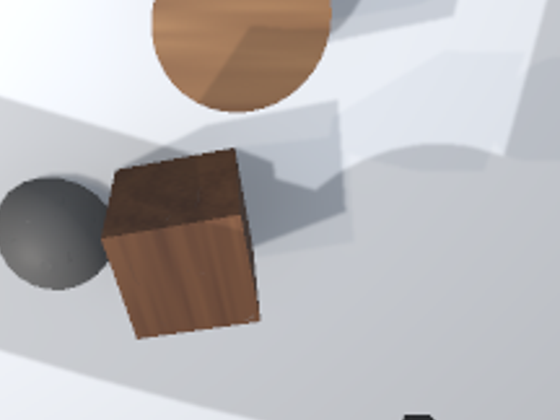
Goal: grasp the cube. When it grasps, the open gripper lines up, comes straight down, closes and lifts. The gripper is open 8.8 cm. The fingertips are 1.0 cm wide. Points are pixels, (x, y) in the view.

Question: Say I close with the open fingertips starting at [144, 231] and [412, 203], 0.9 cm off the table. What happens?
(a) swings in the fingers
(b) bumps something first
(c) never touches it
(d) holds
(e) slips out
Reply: b
